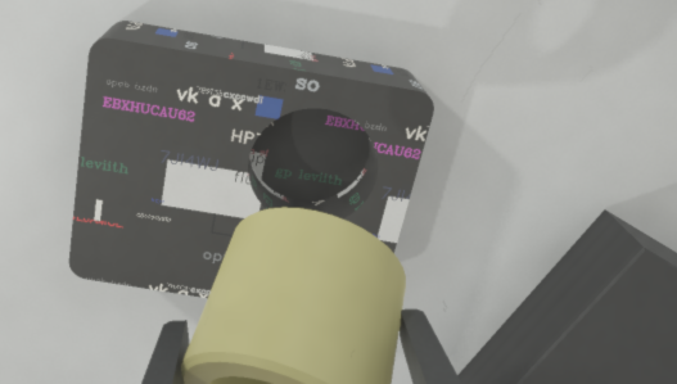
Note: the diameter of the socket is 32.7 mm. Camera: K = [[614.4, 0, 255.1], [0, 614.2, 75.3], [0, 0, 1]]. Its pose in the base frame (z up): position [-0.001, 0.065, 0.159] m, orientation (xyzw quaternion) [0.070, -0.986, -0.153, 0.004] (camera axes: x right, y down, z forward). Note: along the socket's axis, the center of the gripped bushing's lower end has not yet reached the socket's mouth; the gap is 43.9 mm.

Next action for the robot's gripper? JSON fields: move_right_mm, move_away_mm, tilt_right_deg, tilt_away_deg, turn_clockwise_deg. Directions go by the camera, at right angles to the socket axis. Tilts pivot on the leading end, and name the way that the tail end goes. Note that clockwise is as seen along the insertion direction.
{"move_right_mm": 2.2, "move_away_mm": 3.0, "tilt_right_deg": 21, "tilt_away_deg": -22, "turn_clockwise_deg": 0}
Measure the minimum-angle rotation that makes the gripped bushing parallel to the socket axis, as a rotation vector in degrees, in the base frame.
[26, -14, 0]
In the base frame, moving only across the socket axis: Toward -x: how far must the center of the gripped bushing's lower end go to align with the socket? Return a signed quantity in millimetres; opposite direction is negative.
3.0
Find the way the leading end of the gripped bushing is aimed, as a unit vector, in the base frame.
[-0.23, -0.44, -0.87]
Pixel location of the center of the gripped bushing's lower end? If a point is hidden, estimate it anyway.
(316, 264)
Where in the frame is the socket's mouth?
(312, 169)
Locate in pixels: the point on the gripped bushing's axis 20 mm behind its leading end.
(287, 372)
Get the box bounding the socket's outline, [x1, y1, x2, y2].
[248, 108, 377, 226]
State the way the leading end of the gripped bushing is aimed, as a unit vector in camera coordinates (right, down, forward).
[0.30, -0.64, 0.70]
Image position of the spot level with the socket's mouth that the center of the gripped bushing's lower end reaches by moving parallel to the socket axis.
(302, 159)
